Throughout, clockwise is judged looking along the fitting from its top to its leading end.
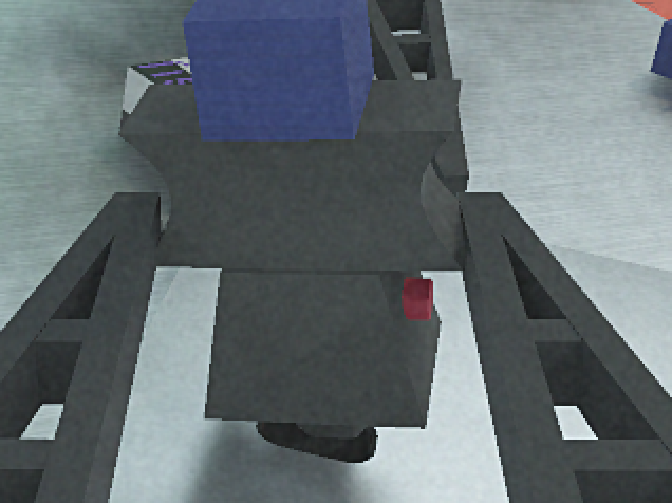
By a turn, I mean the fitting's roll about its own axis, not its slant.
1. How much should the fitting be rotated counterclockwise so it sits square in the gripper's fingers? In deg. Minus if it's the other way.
+11

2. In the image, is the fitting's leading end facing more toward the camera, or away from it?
away
